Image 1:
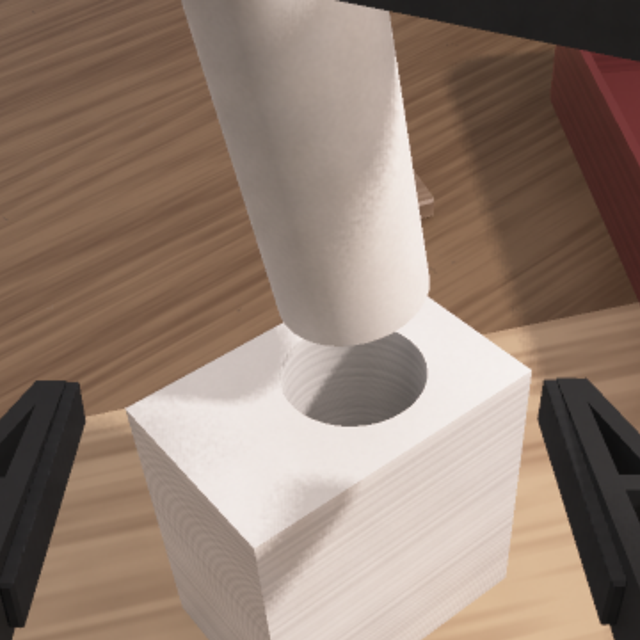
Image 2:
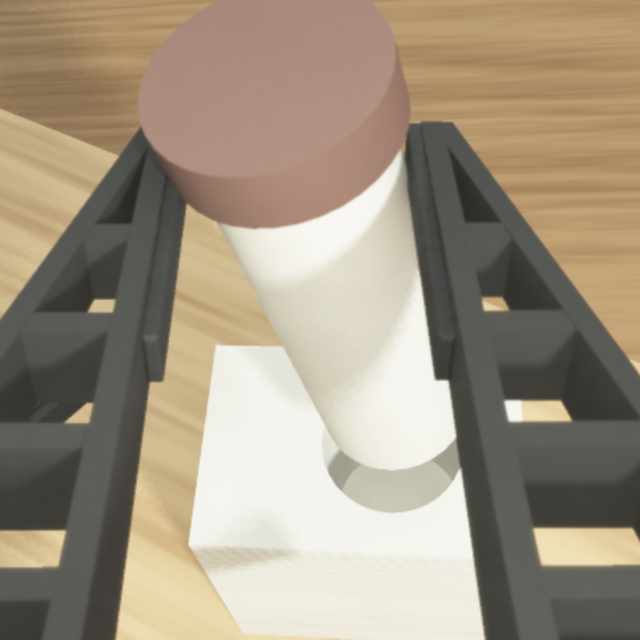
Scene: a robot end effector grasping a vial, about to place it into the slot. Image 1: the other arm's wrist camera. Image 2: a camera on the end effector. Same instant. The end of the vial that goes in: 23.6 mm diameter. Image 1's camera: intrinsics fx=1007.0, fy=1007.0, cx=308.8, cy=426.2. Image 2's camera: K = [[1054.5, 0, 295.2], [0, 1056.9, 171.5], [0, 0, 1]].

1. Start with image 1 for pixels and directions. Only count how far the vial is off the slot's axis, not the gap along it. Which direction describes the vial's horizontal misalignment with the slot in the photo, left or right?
Right

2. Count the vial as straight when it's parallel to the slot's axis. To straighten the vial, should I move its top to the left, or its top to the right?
Top to the right

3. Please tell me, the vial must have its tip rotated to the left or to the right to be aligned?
To the left.

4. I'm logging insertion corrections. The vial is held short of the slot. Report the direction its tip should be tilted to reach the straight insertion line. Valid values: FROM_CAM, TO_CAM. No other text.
TO_CAM

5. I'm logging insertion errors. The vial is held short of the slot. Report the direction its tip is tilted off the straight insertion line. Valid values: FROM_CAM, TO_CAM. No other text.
FROM_CAM

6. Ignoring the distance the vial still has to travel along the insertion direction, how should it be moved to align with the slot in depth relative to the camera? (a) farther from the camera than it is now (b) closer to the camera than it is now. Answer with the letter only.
b
